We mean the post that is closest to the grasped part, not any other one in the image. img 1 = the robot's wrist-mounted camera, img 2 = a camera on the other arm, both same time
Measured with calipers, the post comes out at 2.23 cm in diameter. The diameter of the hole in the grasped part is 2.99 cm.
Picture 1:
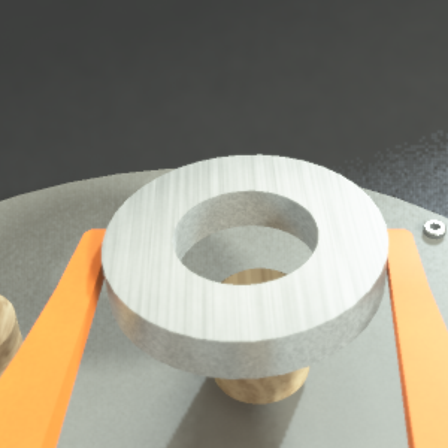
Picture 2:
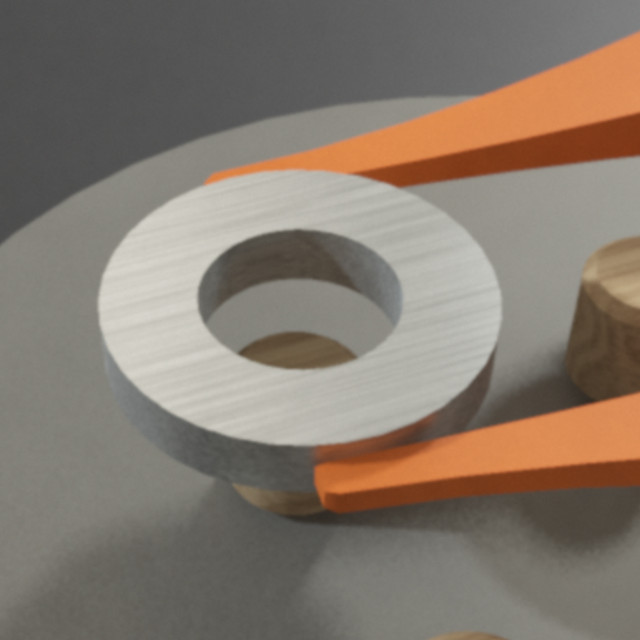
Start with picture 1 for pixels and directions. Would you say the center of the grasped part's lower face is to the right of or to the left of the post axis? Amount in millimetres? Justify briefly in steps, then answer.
Leading end at [247, 270], post at [258, 296]
Gap along the axis ≈ 7.4 mm
Pushed straight on, it lands at [249, 296]
Its miss has a component of 8.7 px to the left
Scale that way ≈ 4.64 px/mm
Offset = 8.7 / 4.64 = 1.9 mm
Final answer: 1.9 mm left

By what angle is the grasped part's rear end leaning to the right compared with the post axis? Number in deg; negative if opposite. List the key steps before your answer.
Leading end at [247, 270]
10 mm back along its center line: [246, 233]
If it were straight, that would be at [245, 233]
The difference has a component of 0.3 px to the right
At about 4.9 px/mm, that's 0.3 / 4.9 = 0.1 mm
Its rear end leans asin(0.1 / 10) = 1° that way, so its leading end points to the left
Final answer: 1

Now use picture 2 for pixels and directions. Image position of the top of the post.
[296, 372]

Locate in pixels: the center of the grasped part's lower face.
[299, 346]

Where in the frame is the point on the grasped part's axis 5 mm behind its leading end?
[299, 321]

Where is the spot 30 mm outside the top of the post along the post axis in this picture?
[298, 219]

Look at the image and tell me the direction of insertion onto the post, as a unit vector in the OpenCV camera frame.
[-0.01, 0.60, 0.80]

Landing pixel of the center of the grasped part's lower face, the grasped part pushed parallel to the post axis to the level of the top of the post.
[298, 381]

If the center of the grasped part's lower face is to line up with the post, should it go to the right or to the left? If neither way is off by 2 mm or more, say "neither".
neither

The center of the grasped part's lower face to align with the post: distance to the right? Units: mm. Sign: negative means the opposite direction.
-0.4
